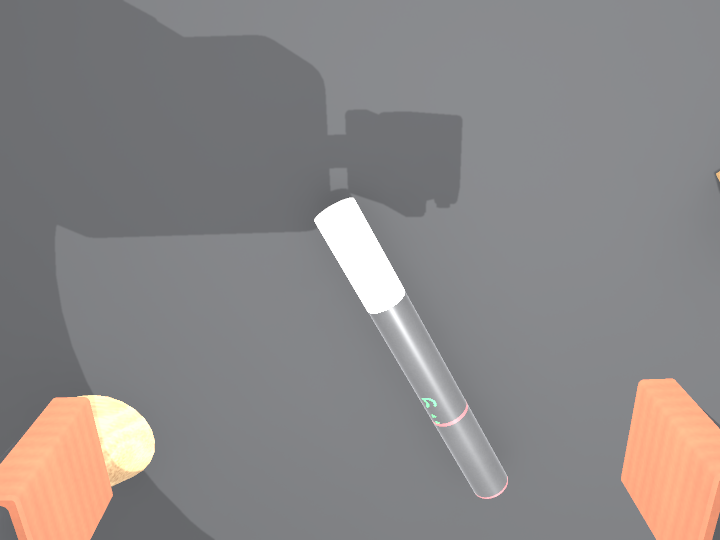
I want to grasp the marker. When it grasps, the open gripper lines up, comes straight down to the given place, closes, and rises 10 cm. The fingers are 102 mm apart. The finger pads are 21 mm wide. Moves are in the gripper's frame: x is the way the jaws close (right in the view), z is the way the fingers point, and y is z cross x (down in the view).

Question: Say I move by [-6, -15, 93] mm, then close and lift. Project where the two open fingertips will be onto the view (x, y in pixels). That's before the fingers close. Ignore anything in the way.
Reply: [186, 225] and [494, 215]

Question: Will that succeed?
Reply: No
